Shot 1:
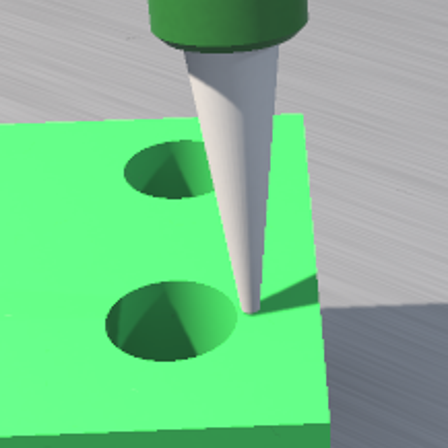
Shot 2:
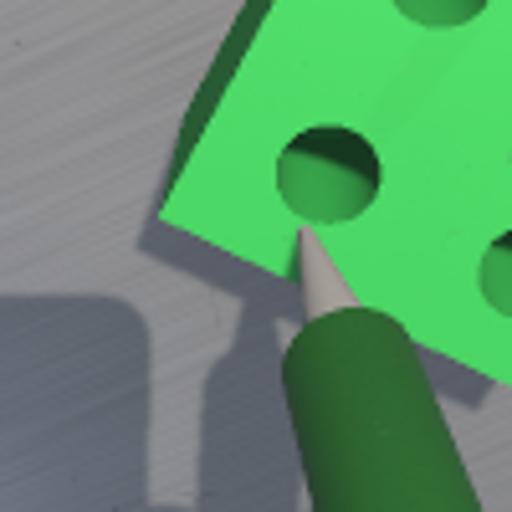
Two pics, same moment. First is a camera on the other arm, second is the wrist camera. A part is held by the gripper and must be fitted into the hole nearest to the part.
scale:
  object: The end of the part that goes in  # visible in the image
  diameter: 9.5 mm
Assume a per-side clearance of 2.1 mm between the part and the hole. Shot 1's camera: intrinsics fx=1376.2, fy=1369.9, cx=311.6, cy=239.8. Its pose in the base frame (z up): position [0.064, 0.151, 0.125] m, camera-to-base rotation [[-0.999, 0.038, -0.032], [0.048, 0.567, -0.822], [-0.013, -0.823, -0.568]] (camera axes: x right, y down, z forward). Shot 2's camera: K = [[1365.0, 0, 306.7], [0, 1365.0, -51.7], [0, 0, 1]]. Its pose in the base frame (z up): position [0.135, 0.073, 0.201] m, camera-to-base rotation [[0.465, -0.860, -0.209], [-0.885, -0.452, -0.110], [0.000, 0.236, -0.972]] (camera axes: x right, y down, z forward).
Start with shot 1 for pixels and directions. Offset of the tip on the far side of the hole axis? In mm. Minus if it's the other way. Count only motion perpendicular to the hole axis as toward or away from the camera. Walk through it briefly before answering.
Shot 1: tip at (250, 308), hole at (171, 319)
Shot 2: tip at (304, 231), hole at (328, 175)
Let g be the gap along the axis, d the offset away from shot 1's camera, and s the offset to the right in shot 1
s ≈ 8.3 mm
In shot 1 it looks 0.3 mm out along the axis: 0.79 g + 0.61 d - 0.02 s = 0.3
In shot 2 it looks -3.3 mm across the axis (right is positive): 0.89 d - 0.45 s = -3.3
Solving: g = 0.2 mm, d = 0.5 mm
Final answer: 0.5
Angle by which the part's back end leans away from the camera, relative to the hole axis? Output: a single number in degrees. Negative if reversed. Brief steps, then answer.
If it were straight, the part would be seen about 53° from end-on
It's seen about 62° from end-on
Its back end leans 62 - 53 = 9° away from the camera, so its tip points toward the camera
Final answer: 9
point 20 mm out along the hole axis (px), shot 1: (156, 154)
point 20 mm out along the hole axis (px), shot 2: (331, 244)
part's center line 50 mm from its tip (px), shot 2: (386, 483)
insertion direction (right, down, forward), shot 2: [0.00, -0.24, 0.97]
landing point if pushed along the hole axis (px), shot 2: (304, 230)
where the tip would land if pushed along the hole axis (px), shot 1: (250, 311)
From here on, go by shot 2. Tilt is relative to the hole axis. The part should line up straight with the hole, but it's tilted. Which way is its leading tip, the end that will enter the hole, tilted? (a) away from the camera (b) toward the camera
b
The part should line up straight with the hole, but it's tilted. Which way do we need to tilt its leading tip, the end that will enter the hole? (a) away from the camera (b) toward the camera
a
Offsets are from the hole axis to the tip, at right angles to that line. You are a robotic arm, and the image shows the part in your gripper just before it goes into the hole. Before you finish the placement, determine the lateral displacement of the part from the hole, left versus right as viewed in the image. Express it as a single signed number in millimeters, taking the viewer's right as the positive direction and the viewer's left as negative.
-3.2 mm
